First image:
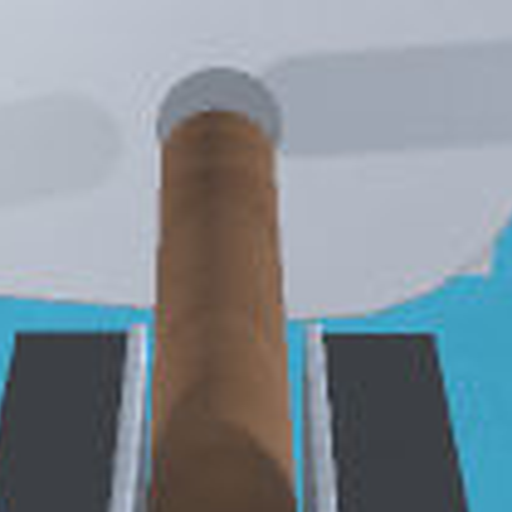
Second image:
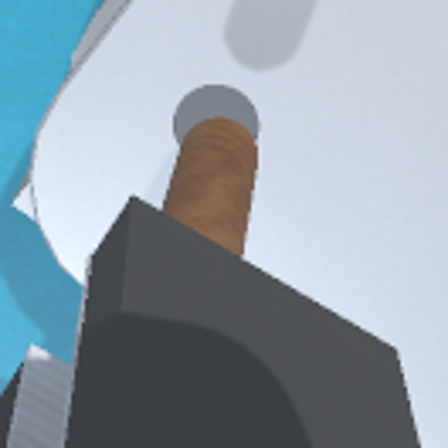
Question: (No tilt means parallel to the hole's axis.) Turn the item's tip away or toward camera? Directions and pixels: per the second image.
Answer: toward

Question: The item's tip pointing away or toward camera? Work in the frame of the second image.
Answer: away

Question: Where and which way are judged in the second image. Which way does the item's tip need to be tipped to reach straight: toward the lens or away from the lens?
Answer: Toward the lens, by 2°.

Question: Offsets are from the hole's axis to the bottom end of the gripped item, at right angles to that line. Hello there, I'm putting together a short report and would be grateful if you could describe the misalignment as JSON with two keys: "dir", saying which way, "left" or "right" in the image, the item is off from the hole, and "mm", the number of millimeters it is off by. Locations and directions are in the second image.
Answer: {"dir": "right", "mm": 0.8}

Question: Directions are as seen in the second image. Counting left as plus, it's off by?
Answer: -0.8 mm
